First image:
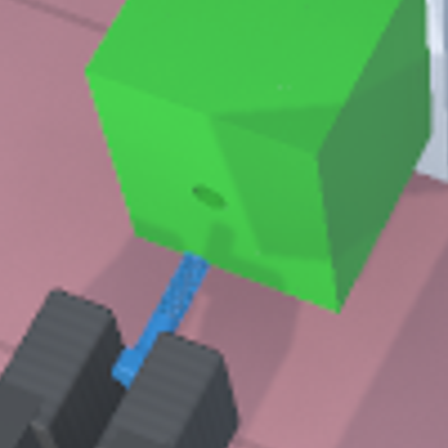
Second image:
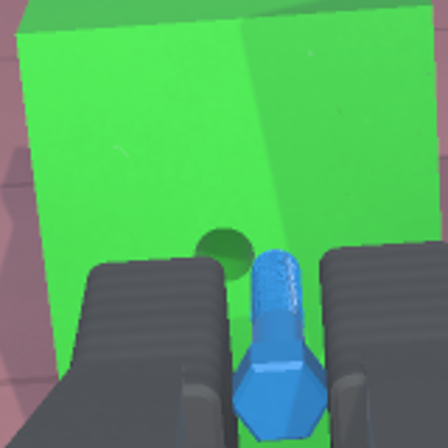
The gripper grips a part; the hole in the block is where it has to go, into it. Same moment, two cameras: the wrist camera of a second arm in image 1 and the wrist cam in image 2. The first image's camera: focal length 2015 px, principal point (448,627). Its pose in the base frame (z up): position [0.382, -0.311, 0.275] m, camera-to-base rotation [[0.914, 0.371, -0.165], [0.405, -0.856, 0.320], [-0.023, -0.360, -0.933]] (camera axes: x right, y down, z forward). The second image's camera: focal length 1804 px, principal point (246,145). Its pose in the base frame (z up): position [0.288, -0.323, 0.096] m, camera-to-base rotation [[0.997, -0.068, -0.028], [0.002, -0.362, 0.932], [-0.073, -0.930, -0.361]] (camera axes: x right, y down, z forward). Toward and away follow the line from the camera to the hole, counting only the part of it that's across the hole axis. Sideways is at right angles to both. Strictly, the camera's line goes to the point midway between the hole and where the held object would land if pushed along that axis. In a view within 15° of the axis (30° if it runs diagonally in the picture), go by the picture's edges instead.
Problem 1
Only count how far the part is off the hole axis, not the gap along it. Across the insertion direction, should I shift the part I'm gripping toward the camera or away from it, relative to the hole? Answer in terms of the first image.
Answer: I should shift it away from the camera.
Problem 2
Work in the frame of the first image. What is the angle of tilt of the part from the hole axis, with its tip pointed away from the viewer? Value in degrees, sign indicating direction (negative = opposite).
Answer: -2.1
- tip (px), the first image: (197,260)
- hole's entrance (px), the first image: (209,197)
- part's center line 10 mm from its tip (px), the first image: (165,321)
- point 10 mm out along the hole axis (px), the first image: (177,253)
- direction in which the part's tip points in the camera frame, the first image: [0.40, -0.87, 0.28]
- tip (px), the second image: (275,270)
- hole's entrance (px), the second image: (224,255)
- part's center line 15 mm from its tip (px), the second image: (279,367)
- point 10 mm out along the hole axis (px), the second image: (222,306)
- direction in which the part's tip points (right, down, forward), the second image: [0.00, -0.40, 0.92]
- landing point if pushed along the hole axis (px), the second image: (273,211)
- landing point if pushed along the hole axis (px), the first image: (234,193)
